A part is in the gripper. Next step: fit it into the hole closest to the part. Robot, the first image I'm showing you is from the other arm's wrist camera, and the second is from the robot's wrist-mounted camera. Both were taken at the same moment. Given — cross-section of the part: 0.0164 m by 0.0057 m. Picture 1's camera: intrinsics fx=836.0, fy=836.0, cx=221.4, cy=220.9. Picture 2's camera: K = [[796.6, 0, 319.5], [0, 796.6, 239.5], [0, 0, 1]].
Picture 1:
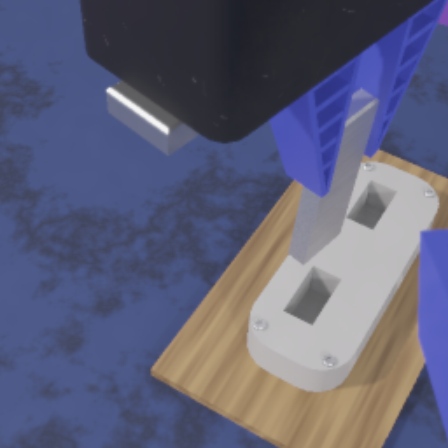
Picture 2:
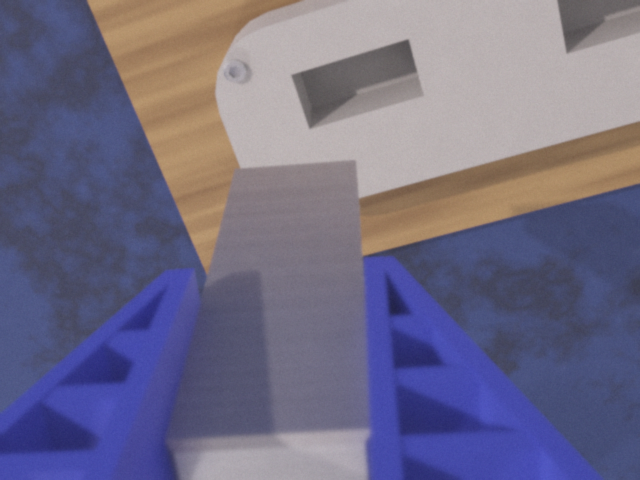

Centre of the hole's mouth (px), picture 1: [312, 294]
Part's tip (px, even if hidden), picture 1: [314, 245]
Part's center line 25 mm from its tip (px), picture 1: [329, 186]
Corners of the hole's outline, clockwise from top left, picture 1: [313, 265], [341, 279], [312, 325], [283, 310]
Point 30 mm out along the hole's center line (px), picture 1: [325, 235]
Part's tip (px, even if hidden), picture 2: [297, 181]
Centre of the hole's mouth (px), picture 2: [357, 85]
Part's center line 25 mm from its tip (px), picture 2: [288, 278]
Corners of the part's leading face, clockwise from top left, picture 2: [241, 170], [351, 162], [353, 191], [245, 198]
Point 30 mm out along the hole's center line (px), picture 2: [360, 146]
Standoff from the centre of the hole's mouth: 35.6 mm
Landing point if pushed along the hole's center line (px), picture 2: [308, 101]
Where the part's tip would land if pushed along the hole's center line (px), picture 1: [300, 315]
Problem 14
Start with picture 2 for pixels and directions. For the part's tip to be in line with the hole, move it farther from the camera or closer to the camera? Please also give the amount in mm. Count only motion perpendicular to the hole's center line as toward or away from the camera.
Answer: 3.4 mm closer
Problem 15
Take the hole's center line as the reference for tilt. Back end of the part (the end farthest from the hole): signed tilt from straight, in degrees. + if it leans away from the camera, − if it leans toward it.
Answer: 2.2°
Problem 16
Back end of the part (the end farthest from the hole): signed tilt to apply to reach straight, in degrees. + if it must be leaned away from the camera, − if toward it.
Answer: -2.2°
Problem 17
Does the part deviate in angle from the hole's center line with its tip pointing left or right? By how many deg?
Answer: 0.9° left
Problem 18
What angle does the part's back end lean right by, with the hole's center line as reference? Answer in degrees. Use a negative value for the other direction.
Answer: 0.9
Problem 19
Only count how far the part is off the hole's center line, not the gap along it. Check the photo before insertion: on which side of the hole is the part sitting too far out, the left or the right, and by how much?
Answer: The left, 8.6 mm
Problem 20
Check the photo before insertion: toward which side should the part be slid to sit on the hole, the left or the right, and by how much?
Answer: The right, 8.6 mm
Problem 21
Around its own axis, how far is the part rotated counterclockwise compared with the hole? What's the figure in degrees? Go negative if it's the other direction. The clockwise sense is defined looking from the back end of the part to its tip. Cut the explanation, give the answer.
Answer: -12.6
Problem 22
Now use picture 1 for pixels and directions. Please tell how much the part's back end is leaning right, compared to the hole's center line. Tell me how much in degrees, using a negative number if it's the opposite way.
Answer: 2.3
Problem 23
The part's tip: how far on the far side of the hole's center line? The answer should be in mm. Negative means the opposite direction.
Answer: -8.8
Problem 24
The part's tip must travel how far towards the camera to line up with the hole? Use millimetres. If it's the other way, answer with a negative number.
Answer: -8.8
